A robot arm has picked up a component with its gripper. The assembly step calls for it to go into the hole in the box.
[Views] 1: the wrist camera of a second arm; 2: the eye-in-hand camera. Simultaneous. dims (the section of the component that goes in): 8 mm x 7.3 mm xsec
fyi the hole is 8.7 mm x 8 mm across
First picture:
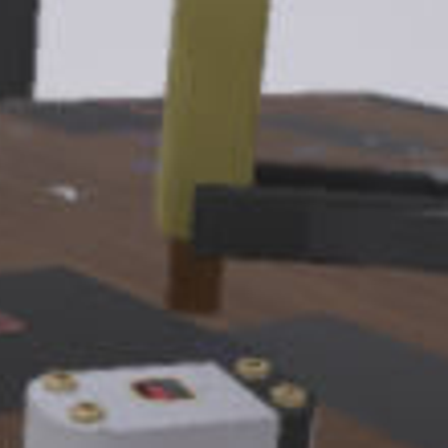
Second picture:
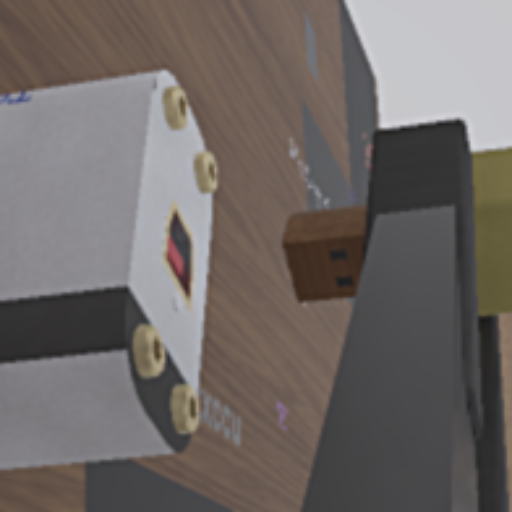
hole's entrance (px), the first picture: [161, 390]
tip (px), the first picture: [190, 307]
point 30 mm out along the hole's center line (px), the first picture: [178, 197]
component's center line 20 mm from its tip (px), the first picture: [203, 176]
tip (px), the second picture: [292, 253]
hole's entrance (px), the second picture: [180, 252]
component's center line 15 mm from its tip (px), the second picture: [430, 238]
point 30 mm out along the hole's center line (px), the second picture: [445, 219]
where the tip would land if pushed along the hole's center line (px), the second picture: [174, 267]
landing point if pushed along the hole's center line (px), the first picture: [182, 391]

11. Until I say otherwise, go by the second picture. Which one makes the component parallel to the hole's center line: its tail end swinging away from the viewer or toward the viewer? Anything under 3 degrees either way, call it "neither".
neither

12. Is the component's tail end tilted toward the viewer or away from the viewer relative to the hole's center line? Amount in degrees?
0 degrees

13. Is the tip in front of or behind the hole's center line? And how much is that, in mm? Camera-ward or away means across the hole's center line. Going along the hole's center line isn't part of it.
in front, 2.9 mm

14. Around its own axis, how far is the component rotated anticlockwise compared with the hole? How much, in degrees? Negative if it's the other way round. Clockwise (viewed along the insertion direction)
-18

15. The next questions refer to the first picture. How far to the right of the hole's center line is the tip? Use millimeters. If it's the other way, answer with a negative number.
3.3

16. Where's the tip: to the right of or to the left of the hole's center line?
right
